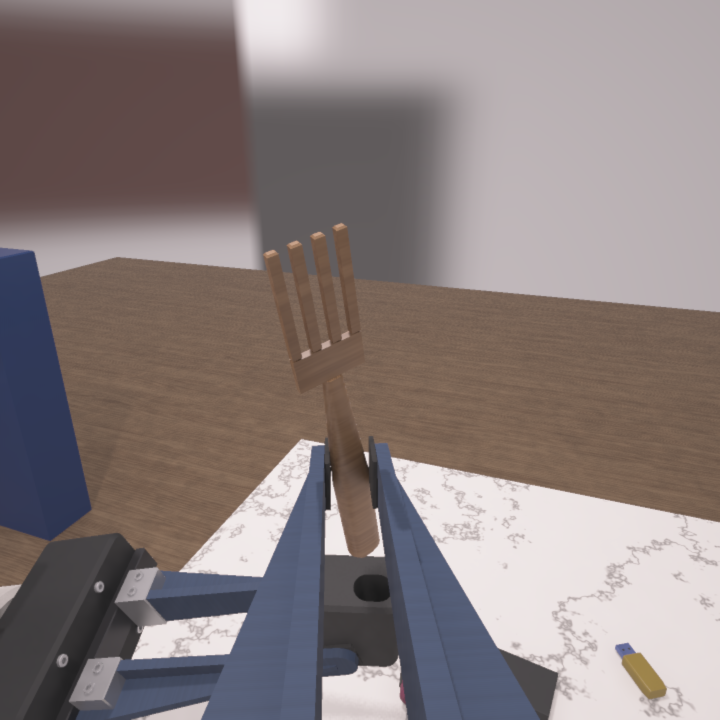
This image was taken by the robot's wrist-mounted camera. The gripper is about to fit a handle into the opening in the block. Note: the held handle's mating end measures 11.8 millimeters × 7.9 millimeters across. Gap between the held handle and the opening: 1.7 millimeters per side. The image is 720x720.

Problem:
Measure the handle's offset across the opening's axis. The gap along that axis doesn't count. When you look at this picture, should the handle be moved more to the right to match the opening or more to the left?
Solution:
right
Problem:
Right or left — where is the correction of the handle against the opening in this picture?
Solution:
Right
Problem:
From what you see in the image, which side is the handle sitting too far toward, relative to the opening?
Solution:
The left
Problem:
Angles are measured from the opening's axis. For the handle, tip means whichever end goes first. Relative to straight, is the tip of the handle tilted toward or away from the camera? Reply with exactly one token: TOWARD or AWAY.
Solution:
AWAY
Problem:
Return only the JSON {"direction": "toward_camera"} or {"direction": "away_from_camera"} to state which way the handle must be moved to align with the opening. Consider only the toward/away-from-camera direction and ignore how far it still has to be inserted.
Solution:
{"direction": "away_from_camera"}
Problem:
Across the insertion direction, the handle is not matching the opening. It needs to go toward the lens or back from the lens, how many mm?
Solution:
Back from the lens, 3.9 mm.
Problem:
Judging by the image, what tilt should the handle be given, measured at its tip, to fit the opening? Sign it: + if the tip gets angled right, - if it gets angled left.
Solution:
-6.5°
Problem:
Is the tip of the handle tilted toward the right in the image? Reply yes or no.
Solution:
yes
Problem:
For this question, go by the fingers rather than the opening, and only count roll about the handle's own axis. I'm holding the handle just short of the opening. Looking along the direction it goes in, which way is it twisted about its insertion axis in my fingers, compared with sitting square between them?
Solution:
Counterclockwise
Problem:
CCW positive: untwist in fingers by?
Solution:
-29.4°
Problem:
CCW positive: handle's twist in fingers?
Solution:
+29.4°
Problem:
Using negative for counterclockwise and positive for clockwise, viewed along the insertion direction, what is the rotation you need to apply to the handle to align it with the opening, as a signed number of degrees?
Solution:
+34.1°
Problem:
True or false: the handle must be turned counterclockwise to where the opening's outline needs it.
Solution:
False
